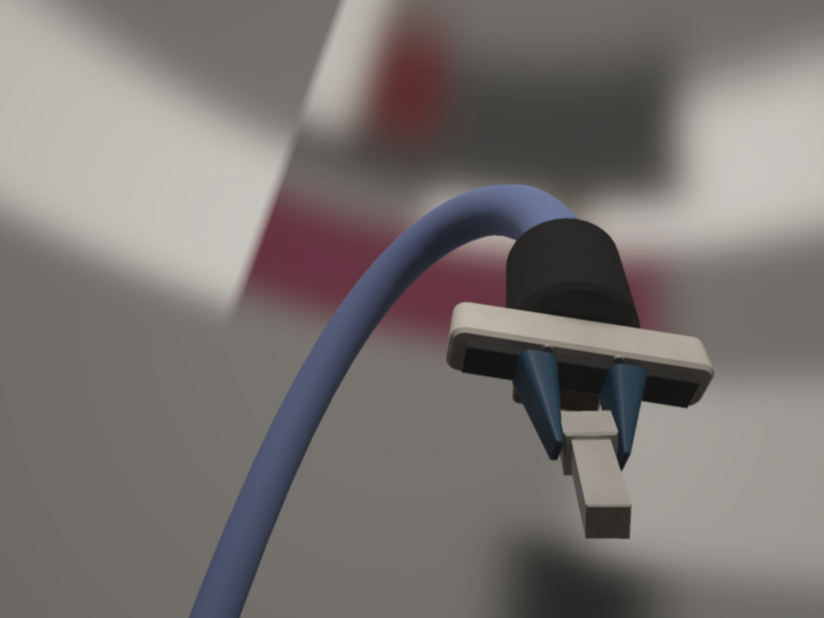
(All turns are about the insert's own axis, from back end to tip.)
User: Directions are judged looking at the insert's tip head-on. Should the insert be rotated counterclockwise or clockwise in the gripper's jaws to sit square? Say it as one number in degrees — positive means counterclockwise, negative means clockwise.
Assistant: -13
